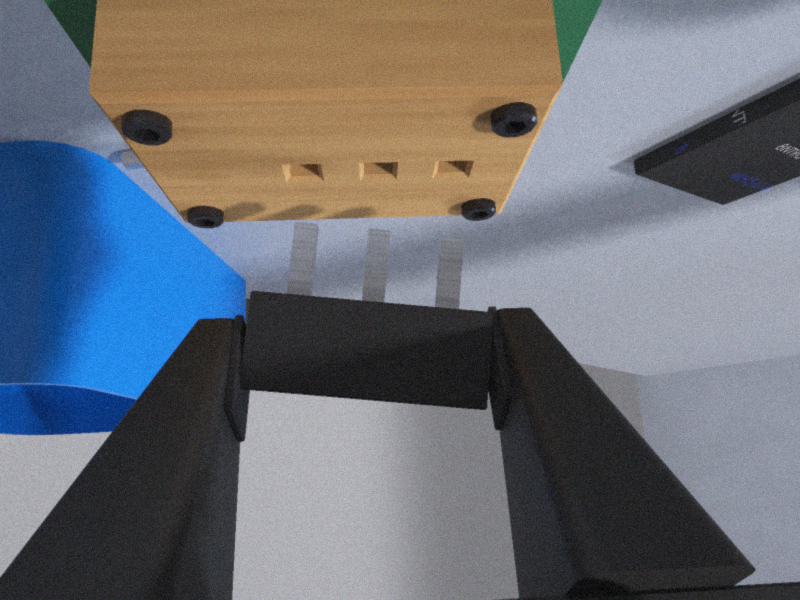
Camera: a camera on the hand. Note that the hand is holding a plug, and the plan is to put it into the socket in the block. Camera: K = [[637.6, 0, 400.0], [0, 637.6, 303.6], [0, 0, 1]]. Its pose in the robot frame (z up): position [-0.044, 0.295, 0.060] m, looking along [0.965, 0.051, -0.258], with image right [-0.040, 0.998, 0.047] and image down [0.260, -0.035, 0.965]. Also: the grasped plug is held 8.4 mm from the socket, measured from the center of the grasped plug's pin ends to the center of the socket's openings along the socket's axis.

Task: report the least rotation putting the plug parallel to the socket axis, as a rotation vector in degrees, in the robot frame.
[-7, -6, 0]
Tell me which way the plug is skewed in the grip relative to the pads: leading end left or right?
right
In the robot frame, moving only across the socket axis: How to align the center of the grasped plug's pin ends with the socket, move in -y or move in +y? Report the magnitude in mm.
0.1 mm +y
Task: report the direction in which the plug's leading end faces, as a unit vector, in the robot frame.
[-0.11, 0.13, -0.99]
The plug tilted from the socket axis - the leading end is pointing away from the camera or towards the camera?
towards
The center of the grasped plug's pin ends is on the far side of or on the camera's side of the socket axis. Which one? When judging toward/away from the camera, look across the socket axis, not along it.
far side
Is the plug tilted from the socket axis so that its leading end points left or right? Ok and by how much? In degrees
7° right
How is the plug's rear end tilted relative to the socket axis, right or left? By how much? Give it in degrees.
7° left
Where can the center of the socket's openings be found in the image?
[378, 171]
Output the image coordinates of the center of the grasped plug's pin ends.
[379, 232]
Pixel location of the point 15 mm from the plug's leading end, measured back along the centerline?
[371, 322]
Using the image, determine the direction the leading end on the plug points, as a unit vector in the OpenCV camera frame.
[0.08, -0.98, 0.15]
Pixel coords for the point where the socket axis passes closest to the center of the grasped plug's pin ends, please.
[380, 219]
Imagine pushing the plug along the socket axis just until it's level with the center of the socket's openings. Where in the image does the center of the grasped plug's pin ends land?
[377, 185]
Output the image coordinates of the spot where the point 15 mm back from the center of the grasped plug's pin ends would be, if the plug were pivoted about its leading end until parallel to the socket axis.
[383, 320]
